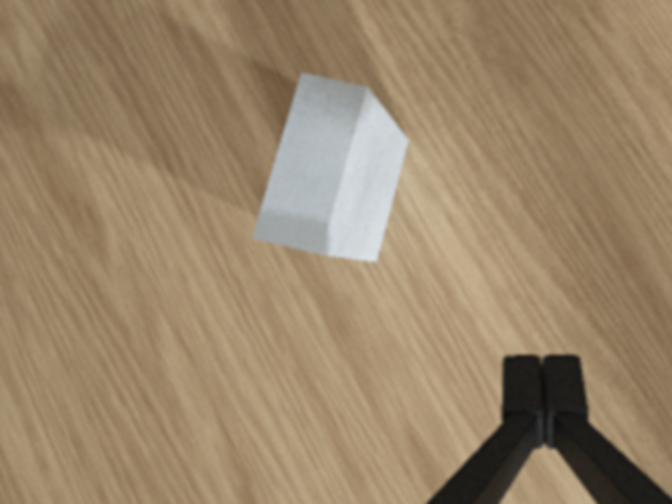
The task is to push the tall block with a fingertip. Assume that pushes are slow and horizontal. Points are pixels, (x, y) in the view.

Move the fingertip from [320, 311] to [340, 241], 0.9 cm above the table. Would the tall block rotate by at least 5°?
No
